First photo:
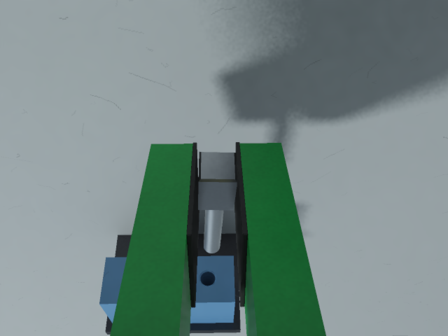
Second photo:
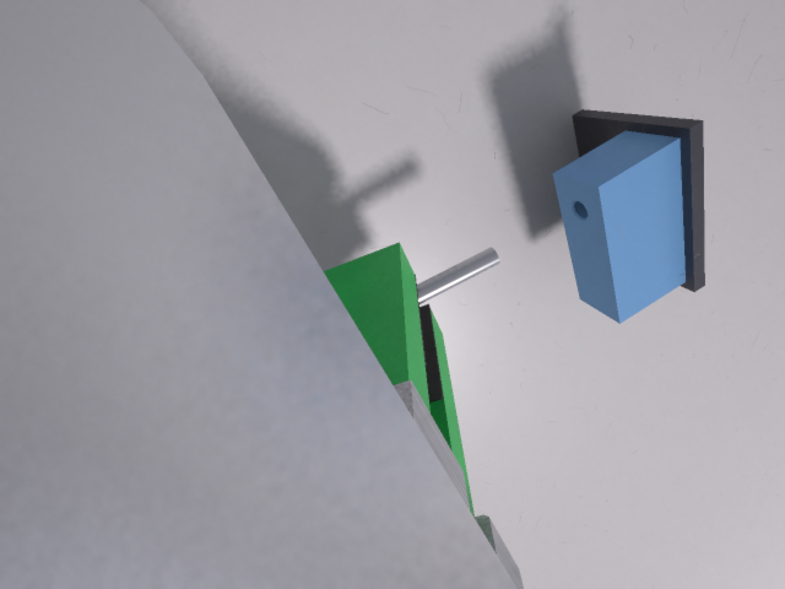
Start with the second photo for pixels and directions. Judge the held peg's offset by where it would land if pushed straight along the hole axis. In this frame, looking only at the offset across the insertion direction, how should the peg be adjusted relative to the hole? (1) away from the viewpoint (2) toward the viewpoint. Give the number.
1

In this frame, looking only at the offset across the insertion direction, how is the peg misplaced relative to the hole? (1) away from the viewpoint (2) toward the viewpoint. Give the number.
2

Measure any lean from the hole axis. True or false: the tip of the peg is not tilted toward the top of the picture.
True

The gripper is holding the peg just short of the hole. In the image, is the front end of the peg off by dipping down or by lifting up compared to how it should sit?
down

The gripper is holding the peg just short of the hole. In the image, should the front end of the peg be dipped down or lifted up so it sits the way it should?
up

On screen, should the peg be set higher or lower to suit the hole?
lower

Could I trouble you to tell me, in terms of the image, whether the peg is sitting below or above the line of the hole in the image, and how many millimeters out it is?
Above, 1 mm
